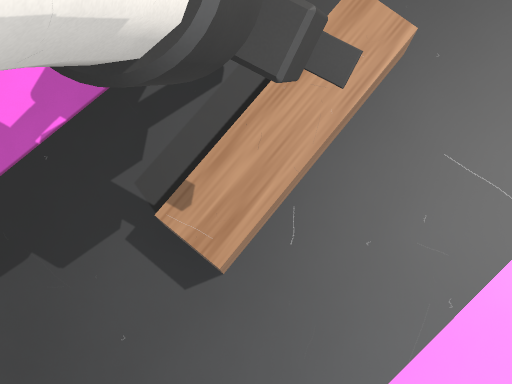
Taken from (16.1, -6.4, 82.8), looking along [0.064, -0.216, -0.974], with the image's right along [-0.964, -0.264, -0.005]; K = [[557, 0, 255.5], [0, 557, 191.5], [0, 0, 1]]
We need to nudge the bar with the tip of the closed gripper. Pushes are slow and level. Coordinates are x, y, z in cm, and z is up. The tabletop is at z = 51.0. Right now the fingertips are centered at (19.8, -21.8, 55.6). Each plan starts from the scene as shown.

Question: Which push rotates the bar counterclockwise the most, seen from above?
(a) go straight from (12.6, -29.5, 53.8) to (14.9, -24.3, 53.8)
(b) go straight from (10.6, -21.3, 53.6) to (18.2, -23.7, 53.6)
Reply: (b)
